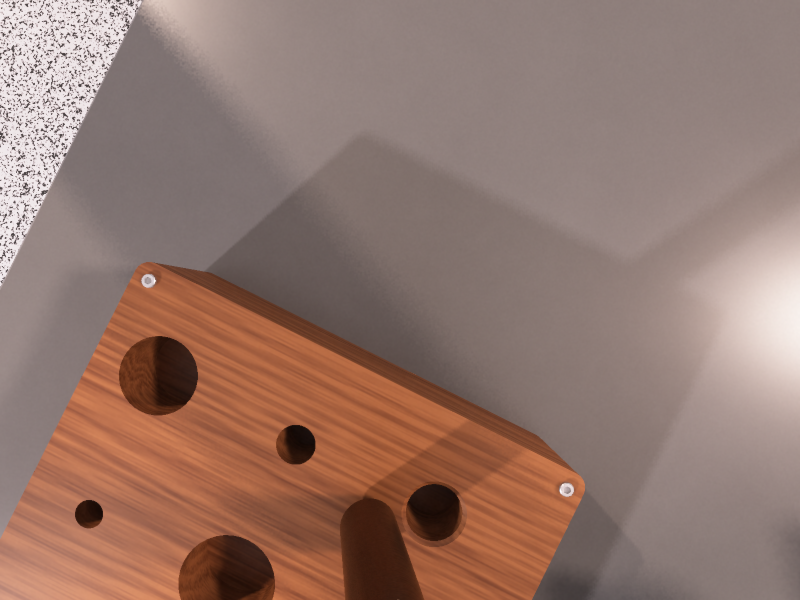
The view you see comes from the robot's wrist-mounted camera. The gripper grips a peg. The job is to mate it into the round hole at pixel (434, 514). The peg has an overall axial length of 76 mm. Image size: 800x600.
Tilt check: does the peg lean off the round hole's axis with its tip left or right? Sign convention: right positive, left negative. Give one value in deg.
-9.0

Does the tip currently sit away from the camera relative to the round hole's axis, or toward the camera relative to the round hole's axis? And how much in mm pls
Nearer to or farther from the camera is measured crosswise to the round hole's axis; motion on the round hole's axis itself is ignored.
Away, 3 mm
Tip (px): x=368, y=527
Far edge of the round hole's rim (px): x=434, y=542
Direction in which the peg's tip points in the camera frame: [-0.15, 0.02, 0.99]
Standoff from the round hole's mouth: 3 mm
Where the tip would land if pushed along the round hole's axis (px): x=369, y=522
